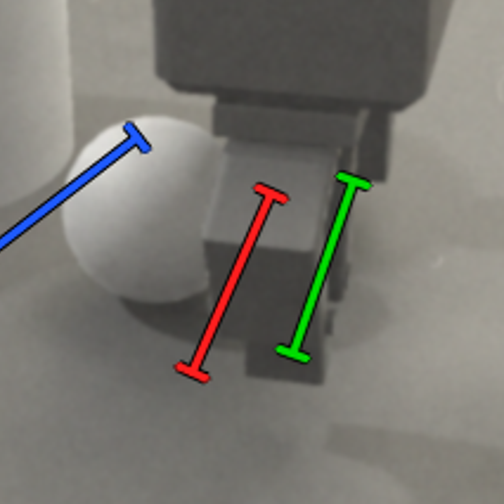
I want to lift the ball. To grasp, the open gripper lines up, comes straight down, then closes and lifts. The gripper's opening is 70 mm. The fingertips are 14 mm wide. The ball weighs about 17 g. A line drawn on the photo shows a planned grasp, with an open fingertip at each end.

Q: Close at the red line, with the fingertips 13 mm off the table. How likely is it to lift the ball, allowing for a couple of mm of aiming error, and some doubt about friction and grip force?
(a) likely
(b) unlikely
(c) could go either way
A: b
